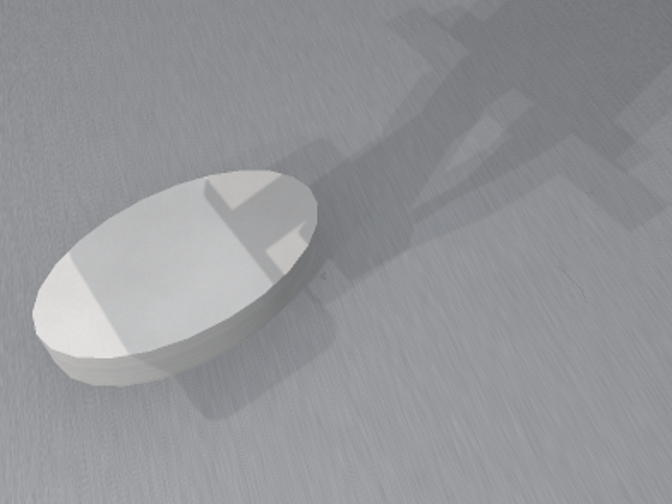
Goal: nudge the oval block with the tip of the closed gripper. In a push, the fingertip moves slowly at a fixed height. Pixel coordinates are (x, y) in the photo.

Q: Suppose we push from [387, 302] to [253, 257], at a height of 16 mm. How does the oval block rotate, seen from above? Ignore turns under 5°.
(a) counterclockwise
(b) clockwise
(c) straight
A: a
